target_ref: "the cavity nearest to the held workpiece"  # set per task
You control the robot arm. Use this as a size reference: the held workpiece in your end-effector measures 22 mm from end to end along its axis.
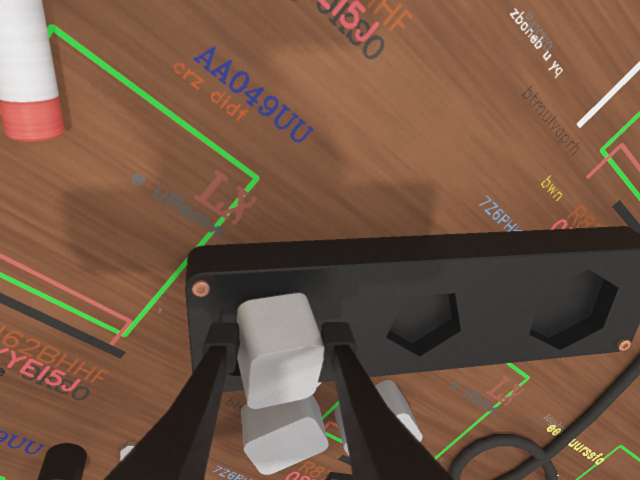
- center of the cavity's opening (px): (257, 337)
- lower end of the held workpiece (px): (270, 326)
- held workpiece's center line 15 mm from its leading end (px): (280, 361)
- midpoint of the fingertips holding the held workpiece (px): (280, 335)
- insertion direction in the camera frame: [-0.19, -0.46, 0.87]
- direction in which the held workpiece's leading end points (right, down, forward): [-0.30, -0.69, 0.66]
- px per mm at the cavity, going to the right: 2.7
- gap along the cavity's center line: 7.1 mm
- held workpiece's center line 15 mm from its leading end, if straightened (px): (275, 353)
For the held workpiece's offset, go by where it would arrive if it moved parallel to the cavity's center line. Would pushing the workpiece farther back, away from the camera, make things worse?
No
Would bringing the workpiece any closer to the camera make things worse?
Yes
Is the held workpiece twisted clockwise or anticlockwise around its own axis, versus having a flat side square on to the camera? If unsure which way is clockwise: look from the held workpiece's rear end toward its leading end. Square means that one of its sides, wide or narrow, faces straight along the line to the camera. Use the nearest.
clockwise
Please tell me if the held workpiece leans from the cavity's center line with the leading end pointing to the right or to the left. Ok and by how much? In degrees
5° left
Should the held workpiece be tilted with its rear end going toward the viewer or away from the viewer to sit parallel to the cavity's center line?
toward
